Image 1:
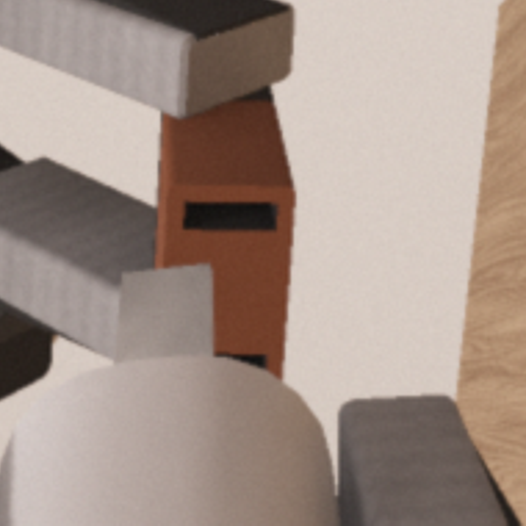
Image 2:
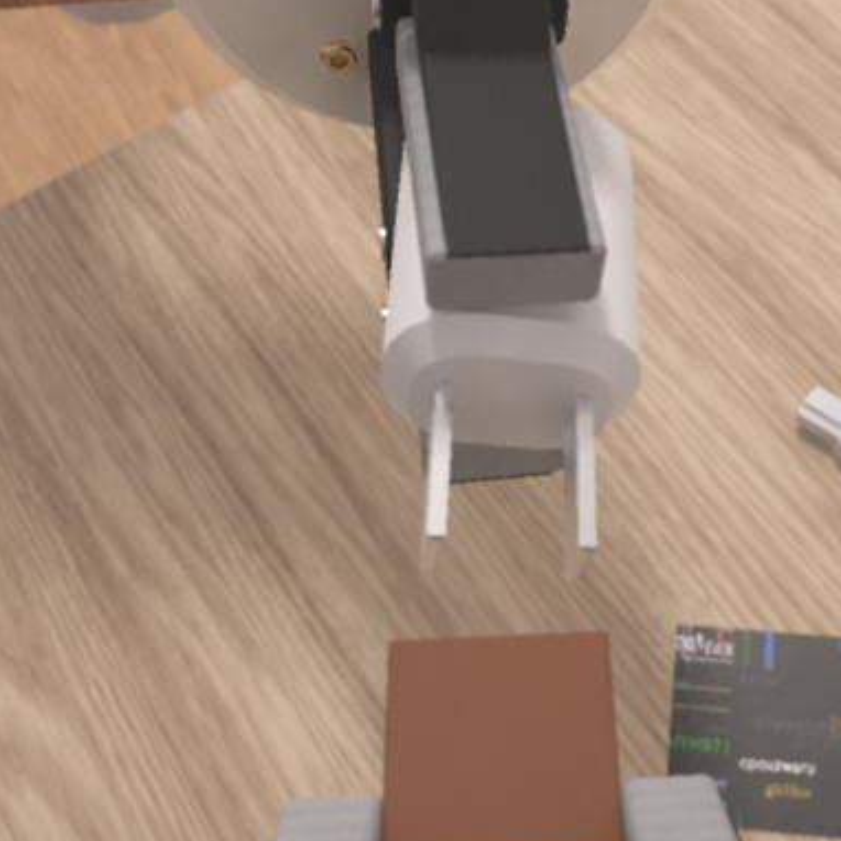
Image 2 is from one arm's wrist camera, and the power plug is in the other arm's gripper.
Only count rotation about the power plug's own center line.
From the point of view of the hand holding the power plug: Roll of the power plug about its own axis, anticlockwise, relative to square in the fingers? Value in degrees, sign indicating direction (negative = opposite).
5
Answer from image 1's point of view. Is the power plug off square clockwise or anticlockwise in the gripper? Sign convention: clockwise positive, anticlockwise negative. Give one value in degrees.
-5
